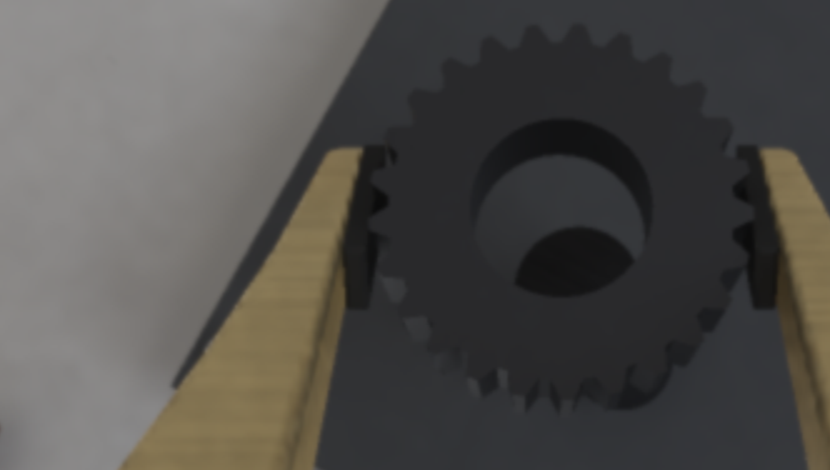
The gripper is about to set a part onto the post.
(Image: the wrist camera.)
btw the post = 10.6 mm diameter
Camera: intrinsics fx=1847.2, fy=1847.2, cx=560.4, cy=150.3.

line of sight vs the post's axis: 12°
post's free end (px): x=577, y=289
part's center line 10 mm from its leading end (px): x=561, y=209
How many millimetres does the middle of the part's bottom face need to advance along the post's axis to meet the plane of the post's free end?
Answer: Unclear from nearly end-on: roughly 5 to 22 mm. A side view would settle it.
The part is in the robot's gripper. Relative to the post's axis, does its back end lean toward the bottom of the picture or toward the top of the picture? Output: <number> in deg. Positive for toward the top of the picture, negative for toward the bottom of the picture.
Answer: 0
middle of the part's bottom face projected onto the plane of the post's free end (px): x=577, y=267
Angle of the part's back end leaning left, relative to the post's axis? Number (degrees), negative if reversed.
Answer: -8
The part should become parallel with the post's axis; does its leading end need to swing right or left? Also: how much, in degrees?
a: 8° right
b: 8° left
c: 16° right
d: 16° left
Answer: a
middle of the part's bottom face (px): x=559, y=237
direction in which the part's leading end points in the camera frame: [-0.01, 0.25, 0.97]
